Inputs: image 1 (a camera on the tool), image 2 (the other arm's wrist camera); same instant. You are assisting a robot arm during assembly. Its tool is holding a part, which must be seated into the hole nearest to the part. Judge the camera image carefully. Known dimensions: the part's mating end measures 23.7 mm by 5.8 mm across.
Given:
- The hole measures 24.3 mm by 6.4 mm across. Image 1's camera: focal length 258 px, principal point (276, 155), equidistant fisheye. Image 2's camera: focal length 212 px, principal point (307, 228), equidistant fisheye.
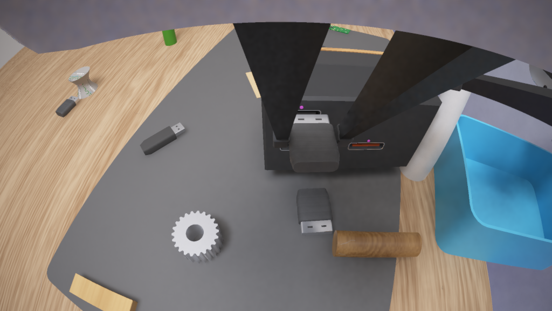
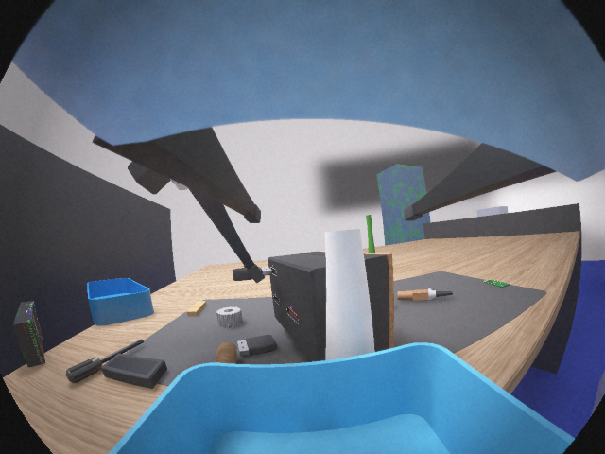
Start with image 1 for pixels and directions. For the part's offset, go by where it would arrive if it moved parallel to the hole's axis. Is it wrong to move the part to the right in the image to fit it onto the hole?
Yes
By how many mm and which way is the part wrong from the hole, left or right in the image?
4.4 mm right
